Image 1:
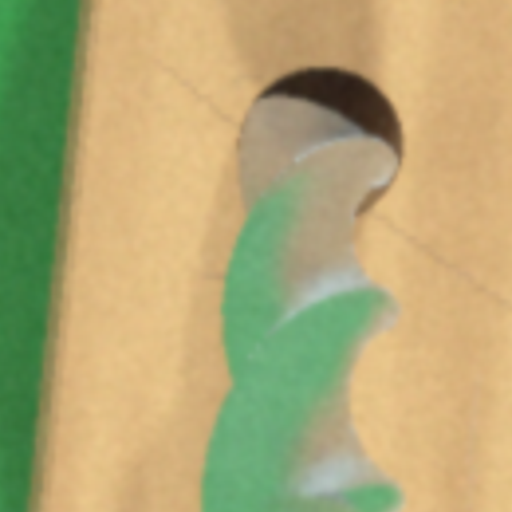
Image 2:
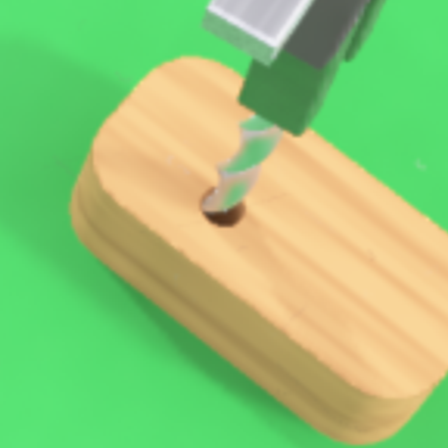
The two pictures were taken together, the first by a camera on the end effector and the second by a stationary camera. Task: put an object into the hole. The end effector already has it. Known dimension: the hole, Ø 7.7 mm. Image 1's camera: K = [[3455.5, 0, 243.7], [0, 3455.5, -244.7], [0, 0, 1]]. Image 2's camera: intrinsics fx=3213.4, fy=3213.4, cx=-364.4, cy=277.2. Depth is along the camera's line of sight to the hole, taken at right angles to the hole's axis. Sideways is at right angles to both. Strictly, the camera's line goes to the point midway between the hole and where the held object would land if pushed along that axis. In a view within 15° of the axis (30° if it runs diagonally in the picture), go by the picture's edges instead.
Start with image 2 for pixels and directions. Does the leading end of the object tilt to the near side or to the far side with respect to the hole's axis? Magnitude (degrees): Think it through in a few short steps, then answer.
If it were straight, the object would be seen about 28° from end-on
It's seen about 23° from end-on
Its rear end leans 28 - 23 = 5° to the near side, so its leading end points to the far side
Final answer: far side, 5 deg
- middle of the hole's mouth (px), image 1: [321, 146]
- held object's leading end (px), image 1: [318, 142]
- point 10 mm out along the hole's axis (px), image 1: [336, 215]
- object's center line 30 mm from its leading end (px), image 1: [307, 396]
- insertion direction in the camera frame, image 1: [-0.04, -0.19, 0.98]
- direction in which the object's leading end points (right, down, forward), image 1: [0.04, -0.21, 0.98]
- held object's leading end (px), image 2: [220, 200]
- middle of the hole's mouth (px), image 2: [222, 206]
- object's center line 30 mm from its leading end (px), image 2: [257, 134]
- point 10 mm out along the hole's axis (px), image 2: [236, 181]
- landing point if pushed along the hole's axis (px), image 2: [218, 205]
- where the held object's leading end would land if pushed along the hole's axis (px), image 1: [316, 130]
